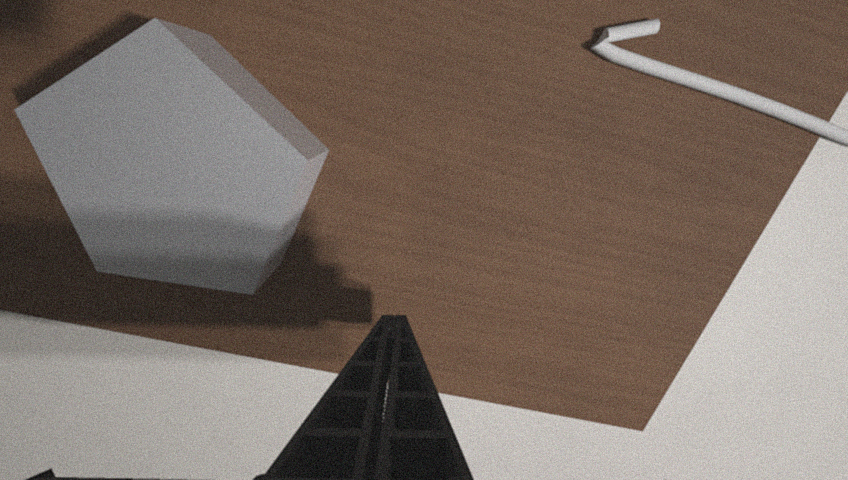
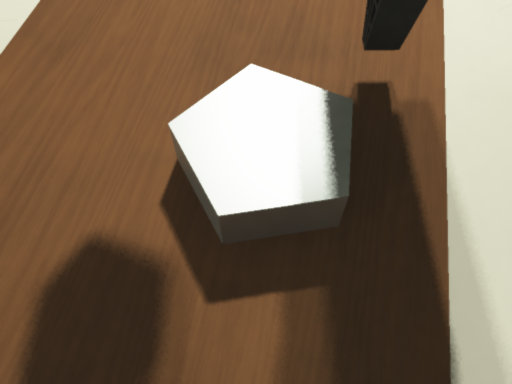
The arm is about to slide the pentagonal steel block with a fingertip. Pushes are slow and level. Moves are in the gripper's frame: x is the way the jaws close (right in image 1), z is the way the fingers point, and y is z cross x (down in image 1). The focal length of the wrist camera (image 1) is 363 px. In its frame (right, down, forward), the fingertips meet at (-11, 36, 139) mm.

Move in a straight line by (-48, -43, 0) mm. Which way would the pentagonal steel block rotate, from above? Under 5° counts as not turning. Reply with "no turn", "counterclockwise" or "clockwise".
no turn
